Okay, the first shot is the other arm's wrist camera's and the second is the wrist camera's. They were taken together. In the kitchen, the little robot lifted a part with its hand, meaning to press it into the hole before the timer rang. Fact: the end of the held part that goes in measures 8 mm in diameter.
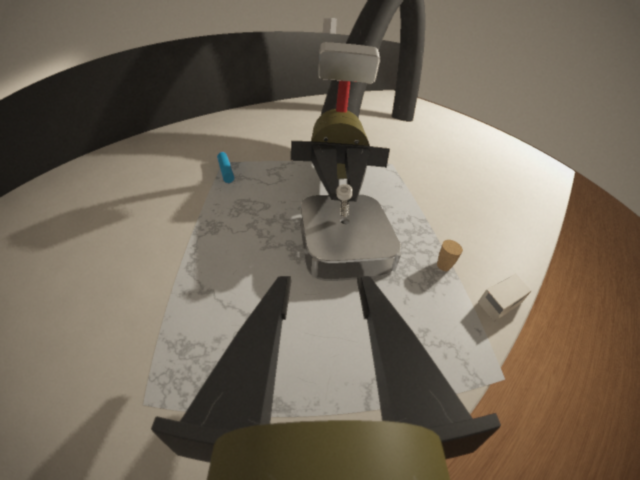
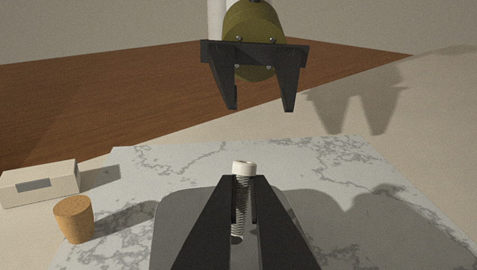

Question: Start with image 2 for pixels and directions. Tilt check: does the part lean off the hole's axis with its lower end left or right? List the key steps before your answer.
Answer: Lower end at [236, 233]
30 mm back along its center line: [243, 176]
If it were straight, that would be at [236, 185]
The difference has a component of 7.5 px right
At about 2.04 px/mm, that's 7.5 / 2.04 = 3.7 mm
Its back end leans asin(3.7 / 30) = 7° that way, so its lower end points left
Answer: Left
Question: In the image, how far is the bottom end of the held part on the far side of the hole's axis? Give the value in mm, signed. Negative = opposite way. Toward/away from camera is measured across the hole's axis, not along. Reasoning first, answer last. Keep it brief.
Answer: Image 2: lower end at [236, 233], hole at [234, 238]
Image 1: lower end at [344, 213], hole at [345, 221]
Let g be the gap along the axis, d the offset away from image 2's camera, and s the offset to the right in image 2
s ≈ 1.1 mm
In image 2 it looks 2.2 mm out along the axis: 0.71 g + 0.7 d = 2.2
In image 1 it looks 6.8 mm out along the axis: 0.8 g - 0.59 d - 0.08 s = 6.8
Solving: g = 6.3 mm, d = -3.2 mm
Answer: -3.2
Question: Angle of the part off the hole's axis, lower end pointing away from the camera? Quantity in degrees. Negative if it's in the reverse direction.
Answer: -23
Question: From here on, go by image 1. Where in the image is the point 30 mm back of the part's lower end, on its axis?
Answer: [344, 194]
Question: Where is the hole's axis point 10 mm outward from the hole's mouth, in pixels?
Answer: [346, 212]
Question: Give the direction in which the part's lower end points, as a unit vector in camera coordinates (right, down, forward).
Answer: [0.08, 0.43, 0.90]
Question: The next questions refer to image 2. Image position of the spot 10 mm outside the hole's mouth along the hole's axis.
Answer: [234, 223]
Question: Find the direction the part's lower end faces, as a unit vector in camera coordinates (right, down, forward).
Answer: [-0.12, 0.99, 0.04]
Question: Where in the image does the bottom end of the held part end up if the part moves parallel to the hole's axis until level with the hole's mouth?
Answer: [236, 242]
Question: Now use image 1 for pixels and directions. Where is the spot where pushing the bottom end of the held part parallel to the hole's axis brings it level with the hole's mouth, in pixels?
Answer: [343, 219]
